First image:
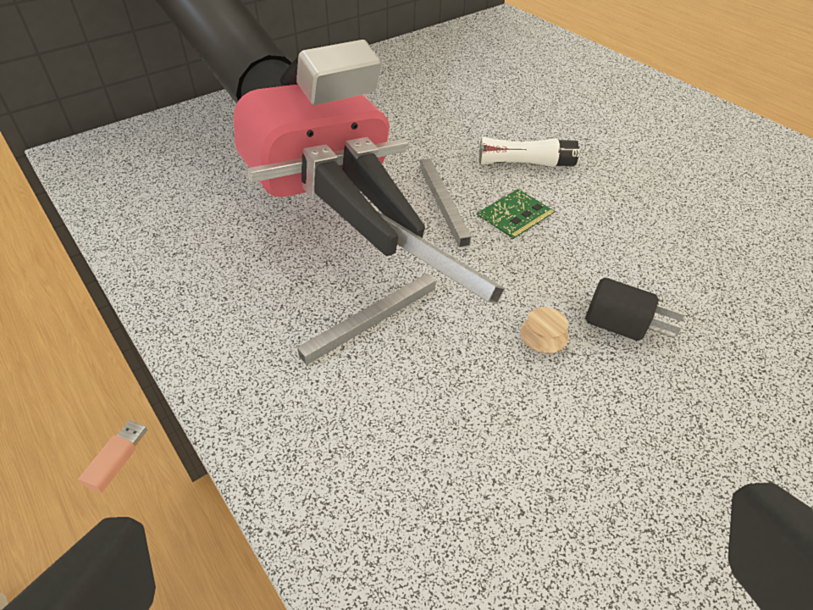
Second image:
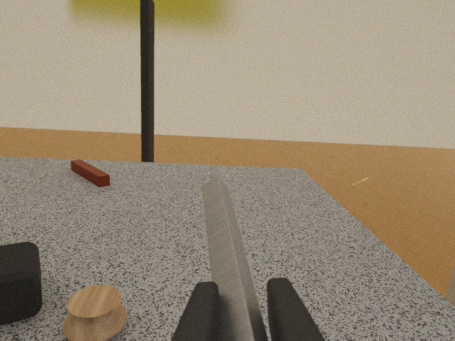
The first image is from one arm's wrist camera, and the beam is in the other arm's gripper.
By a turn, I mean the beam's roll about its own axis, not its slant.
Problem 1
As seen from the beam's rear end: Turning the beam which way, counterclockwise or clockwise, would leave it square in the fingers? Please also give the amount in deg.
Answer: 29 deg clockwise
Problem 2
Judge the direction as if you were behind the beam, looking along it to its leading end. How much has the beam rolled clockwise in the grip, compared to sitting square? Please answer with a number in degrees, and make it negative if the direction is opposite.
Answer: -29
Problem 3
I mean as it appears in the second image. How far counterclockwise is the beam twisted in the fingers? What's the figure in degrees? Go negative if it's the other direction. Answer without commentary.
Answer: 29
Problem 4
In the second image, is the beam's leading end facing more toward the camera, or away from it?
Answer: away
